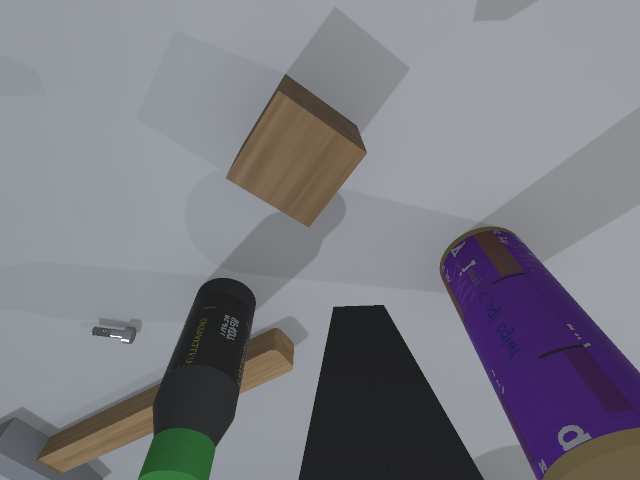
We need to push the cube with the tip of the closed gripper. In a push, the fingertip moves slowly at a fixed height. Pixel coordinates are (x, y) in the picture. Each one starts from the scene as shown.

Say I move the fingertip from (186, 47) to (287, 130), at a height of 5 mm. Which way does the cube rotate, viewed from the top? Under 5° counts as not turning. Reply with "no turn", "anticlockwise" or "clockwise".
no turn

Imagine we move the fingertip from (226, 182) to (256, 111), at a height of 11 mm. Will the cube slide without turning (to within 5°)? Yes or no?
No

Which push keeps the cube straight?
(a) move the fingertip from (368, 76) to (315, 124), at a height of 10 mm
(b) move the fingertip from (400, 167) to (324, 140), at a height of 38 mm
(a)
